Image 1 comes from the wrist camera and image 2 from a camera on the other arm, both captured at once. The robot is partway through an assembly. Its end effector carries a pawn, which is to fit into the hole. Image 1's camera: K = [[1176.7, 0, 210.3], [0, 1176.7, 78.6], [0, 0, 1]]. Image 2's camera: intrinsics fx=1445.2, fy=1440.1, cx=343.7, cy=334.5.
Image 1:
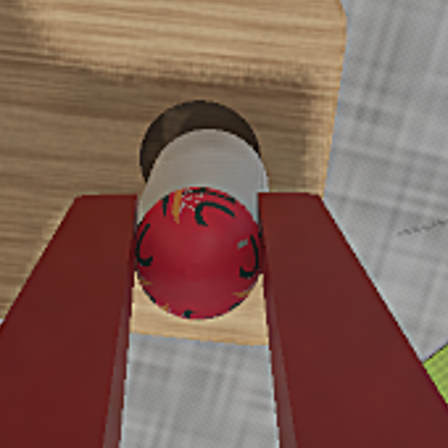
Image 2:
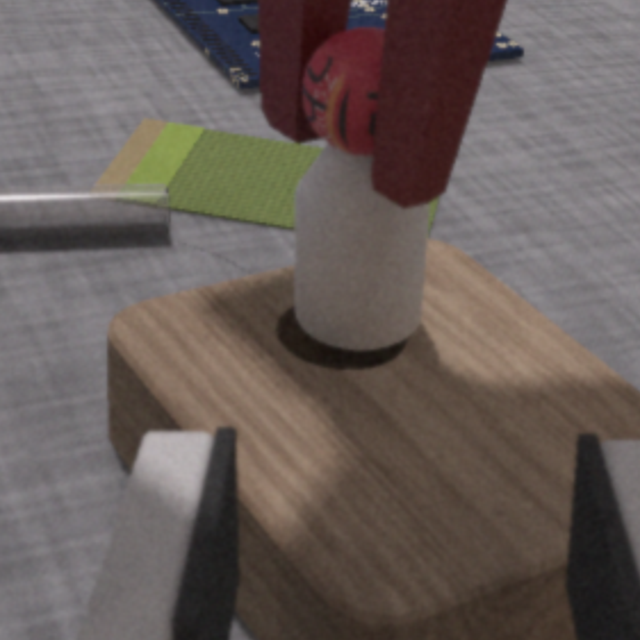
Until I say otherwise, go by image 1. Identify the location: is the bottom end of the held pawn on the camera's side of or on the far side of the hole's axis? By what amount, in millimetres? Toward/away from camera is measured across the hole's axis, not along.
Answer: far side, 3.1 mm

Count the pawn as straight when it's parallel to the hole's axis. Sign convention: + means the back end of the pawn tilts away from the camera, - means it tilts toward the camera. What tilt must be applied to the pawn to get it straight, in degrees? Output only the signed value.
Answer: +6

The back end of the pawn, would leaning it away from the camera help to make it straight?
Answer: Yes

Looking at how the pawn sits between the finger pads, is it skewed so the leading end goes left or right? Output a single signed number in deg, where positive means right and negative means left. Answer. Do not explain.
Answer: 3

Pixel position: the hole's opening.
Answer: (199, 158)

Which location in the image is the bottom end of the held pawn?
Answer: (208, 186)

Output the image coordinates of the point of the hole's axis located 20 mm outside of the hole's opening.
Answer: (197, 219)

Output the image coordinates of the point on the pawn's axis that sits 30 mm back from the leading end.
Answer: (197, 259)

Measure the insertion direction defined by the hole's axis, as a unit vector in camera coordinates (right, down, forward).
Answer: [0.00, -0.25, 0.97]

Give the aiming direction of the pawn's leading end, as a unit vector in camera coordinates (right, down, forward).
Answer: [0.04, -0.14, 0.99]

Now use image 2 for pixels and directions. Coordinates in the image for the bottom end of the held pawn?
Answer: (358, 313)

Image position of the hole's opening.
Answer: (341, 332)

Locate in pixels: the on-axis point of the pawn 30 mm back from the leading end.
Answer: (366, 72)

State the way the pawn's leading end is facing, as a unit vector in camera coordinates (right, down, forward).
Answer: [-0.02, 0.78, 0.62]

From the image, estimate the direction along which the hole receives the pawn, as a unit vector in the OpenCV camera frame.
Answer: [-0.09, 0.83, 0.55]

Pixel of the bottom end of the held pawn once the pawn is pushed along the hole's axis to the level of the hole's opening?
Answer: (357, 320)

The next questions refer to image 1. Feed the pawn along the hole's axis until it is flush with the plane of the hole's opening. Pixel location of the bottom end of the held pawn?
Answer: (209, 183)

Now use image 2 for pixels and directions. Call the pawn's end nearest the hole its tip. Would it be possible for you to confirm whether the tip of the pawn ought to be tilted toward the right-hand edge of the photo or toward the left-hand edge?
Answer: It ought to be tilted toward the left-hand edge.
